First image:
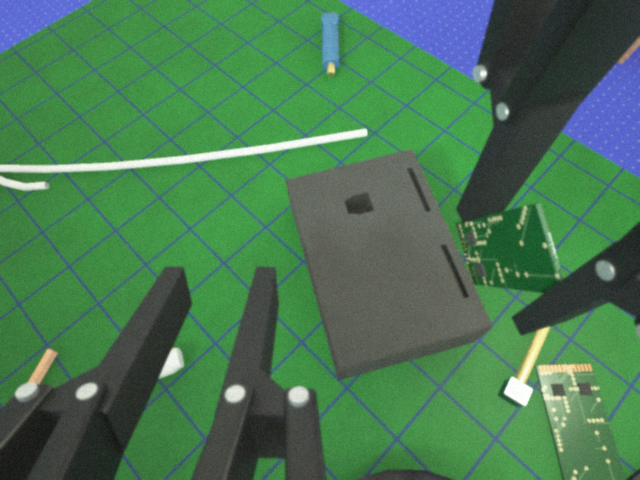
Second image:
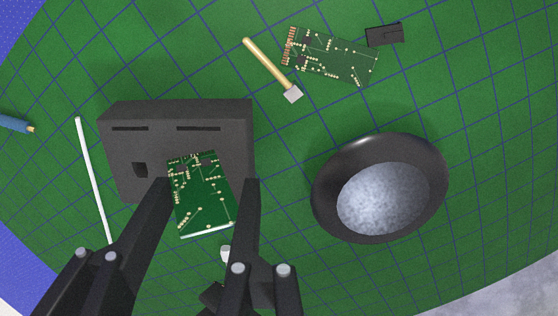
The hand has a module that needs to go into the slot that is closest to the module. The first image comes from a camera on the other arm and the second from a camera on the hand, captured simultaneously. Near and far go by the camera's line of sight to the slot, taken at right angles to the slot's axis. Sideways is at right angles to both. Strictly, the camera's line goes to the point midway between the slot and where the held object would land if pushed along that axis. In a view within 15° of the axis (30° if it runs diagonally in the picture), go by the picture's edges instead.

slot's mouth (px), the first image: (454, 270)
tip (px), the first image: (465, 253)
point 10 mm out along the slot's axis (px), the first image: (459, 262)
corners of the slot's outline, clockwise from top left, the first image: (440, 245), (445, 243), (469, 296), (463, 298)
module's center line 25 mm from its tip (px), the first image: (491, 251)
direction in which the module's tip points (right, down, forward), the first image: [-0.07, 0.05, 1.00]
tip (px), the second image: (190, 155)
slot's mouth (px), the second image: (198, 128)
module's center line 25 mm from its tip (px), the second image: (197, 179)
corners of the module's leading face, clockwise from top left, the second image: (166, 160), (213, 148), (214, 151), (166, 162)
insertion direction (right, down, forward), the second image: [0.04, -0.55, 0.84]
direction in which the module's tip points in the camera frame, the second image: [-0.37, -0.50, 0.78]
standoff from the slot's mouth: 0.029 m
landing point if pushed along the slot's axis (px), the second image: (202, 132)
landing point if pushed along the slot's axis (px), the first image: (451, 275)
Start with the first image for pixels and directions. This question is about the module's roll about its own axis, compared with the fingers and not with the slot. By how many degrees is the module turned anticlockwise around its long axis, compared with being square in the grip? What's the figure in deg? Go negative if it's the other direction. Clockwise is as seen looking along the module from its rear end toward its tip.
0
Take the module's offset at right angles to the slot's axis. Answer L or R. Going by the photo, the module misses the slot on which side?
L
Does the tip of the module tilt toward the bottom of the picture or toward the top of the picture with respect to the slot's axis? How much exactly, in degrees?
up, 23°
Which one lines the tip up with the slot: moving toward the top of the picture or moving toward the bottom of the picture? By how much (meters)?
up, 0.003 m
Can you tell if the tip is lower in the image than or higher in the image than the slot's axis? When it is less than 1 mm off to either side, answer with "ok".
lower
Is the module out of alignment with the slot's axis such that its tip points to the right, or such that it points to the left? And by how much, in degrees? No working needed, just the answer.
left, 6°
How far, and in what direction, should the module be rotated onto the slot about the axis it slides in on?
2 degrees clockwise
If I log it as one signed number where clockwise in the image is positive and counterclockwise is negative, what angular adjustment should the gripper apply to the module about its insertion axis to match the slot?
2°
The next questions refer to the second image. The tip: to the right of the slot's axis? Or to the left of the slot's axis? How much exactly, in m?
right, 0.004 m
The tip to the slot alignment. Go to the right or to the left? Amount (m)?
left, 0.004 m
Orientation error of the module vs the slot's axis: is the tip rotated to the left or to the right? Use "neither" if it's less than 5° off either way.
left
